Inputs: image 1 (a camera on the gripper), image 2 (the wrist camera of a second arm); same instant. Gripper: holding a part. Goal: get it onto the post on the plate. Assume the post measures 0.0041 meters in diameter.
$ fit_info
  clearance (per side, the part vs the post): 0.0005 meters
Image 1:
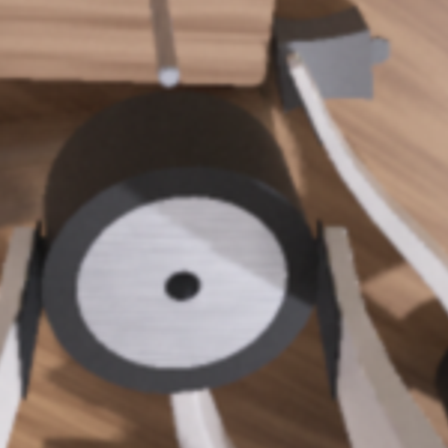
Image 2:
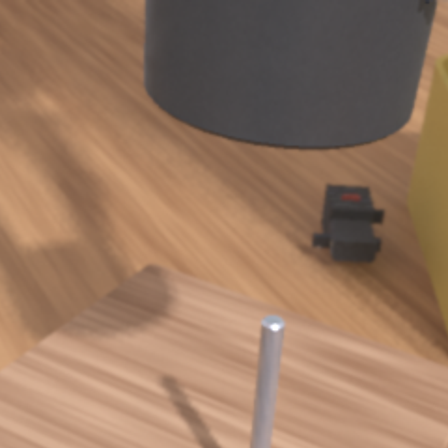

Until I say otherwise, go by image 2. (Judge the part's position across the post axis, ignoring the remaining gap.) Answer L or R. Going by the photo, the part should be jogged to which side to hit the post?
R
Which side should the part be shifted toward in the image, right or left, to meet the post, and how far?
Right, 2.6 mm
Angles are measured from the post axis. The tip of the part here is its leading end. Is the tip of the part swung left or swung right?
It's swung left.
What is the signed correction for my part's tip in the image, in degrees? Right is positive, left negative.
2°
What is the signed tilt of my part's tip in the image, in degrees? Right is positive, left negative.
-2°
